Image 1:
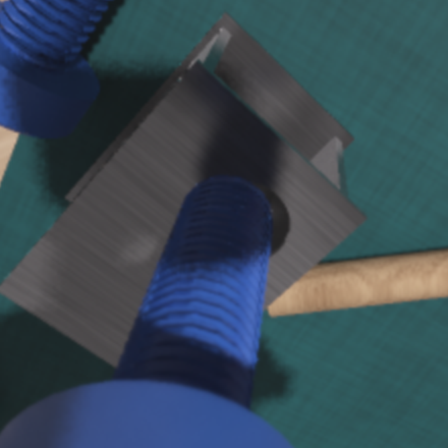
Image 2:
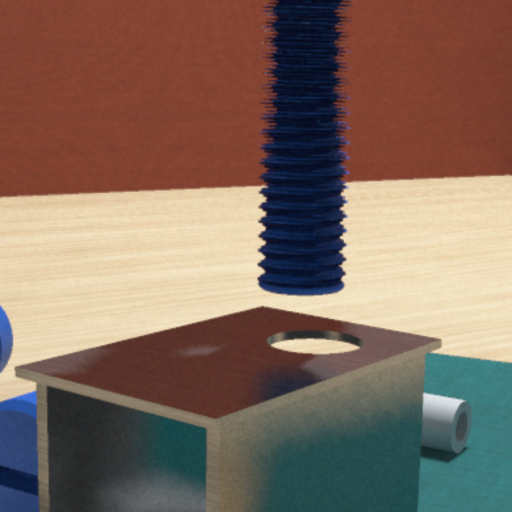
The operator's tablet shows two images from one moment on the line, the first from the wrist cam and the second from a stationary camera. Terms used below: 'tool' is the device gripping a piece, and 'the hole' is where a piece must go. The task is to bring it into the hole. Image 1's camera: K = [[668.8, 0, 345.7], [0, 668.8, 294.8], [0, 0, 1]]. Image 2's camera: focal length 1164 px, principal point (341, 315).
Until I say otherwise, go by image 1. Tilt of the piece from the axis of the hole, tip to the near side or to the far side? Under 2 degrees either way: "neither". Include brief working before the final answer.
If it were straight, the piece would be seen about 27° from end-on
It's seen about 27° from end-on
Its back end leans 27 - 27 = 0°
So: neither
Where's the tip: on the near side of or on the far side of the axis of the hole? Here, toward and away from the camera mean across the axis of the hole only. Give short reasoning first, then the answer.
Image 1: tip at (228, 216), hole at (245, 223)
Image 2: tip at (301, 287), hole at (315, 341)
Let g be the gap along the axis, d the offset away from image 1's camera, and s the offset to the right in image 1
s ≈ -4.0 mm
In image 1 it looks -0.8 mm out along the axis: 0.45 g + 0.89 d + 0.02 s = -0.8
In image 2 it looks 11.9 mm out along the axis: 0.97 g - 0.24 d - 0.02 s = 11.9
Solving: g = 10.7 mm, d = -6.2 mm
So: Near side
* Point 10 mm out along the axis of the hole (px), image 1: (241, 243)
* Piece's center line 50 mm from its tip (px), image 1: (191, 358)
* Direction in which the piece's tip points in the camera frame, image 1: [-0.04, -0.54, 0.84]
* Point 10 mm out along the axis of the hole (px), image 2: (316, 296)
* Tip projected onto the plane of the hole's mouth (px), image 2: (300, 334)
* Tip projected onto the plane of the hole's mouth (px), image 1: (232, 195)
